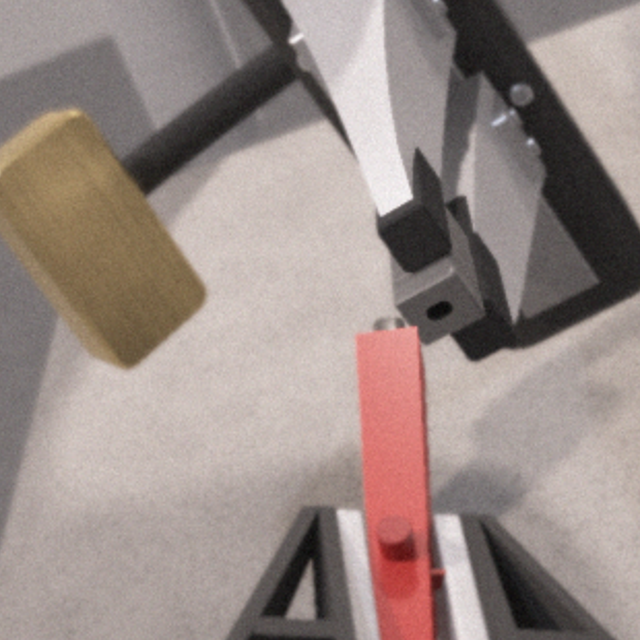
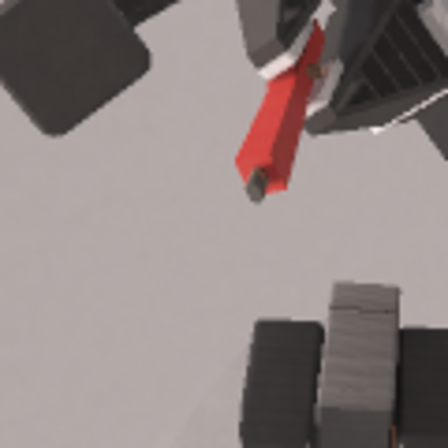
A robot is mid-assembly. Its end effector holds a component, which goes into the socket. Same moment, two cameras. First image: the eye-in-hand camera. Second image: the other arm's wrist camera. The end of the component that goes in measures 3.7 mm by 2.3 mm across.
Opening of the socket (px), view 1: (439, 310)
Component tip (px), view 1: (388, 324)
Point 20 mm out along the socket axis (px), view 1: (452, 393)
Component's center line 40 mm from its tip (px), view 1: (405, 620)
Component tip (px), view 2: (254, 194)
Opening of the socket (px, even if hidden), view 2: (364, 313)
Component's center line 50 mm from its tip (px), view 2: (309, 37)
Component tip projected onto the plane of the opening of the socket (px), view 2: (225, 313)
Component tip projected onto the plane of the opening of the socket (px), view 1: (379, 209)
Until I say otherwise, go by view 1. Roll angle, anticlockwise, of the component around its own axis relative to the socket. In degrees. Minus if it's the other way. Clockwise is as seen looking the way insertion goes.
-23
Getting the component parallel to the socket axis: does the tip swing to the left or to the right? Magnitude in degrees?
Left, 1 deg
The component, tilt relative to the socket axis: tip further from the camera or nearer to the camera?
Nearer
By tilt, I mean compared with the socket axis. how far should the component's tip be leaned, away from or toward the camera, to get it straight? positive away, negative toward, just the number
+6°
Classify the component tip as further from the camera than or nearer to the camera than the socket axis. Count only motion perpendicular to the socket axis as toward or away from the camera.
Nearer
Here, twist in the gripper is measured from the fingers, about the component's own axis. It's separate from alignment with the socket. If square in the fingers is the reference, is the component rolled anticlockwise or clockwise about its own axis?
Anticlockwise
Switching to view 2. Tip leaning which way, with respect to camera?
Away from the camera.
